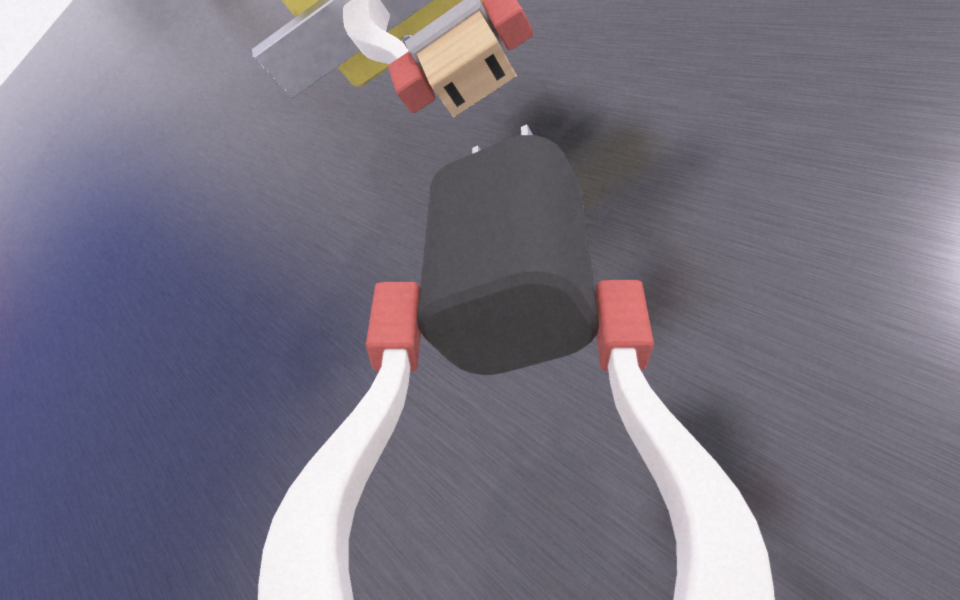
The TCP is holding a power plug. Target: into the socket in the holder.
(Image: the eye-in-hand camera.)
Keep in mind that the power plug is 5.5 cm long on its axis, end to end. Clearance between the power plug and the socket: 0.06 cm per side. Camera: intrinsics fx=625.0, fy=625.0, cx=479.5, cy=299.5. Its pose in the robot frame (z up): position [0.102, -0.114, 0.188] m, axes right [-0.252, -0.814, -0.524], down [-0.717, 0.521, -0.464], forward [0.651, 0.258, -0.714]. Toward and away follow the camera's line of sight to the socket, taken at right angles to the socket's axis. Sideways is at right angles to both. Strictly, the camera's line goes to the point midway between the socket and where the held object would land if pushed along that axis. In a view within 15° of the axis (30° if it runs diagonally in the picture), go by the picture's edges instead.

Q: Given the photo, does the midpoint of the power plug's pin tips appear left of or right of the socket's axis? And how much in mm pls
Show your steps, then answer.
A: Tip at x=505, y=145, socket at x=474, y=81
Gap along the axis ≈ 28.4 mm
Pushed straight in, it lands at x=472, y=82
Its miss has a component of 2.2 px left
Scale that way ≈ 3.83 px/mm
Offset = 2.2 / 3.83 = 0.6 mm
So: Left, 0.6 mm
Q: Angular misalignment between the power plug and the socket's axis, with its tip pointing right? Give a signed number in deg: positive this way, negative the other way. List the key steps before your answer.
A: Tip at x=505, y=145
50 mm back along its center line: x=507, y=312
If it were straight, that would be at x=585, y=301
The difference has a component of 73.4 px left
At about 5.36 px/mm, that's 73.4 / 5.36 = 13.7 mm
Its back end leans asin(13.7 / 50) = 16° that way, so its tip points right
So: 16
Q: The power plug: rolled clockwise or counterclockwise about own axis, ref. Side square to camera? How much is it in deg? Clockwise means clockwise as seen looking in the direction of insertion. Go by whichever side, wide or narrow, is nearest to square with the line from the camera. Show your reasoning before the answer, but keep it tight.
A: Across its tip, its midline runs from x=478, y=156 to x=532, y=133
Square to the camera, that would run from x=475, y=146 to x=535, y=144
So it's rolled about 26° counterclockwise
So: Counterclockwise, 26°
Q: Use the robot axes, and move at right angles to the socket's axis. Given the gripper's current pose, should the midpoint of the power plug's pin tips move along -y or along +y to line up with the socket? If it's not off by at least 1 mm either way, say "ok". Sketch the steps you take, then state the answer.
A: Move right ≈ 0.6 mm, along [0.01, -0.99, -0.14]
Move farther from the camera ≈ -0.1 mm, along [0.05, 0.14, -0.99]
y: 0.6 × -0.99 + -0.1 × 0.14 = -0.6 mm
So: ok
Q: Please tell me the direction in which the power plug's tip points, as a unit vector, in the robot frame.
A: [0.96, -0.26, -0.09]
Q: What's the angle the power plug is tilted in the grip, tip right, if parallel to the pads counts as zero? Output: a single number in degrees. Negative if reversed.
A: 0
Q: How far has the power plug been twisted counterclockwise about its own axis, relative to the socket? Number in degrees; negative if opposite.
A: 0
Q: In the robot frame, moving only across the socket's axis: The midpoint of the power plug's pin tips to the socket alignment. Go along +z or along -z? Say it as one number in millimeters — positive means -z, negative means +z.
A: 0.0
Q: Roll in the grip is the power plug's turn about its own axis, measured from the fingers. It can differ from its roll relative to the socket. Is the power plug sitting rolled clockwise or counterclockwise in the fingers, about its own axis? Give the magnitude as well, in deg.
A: Counterclockwise, 26°
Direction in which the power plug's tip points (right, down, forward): [0.02, -0.78, 0.63]
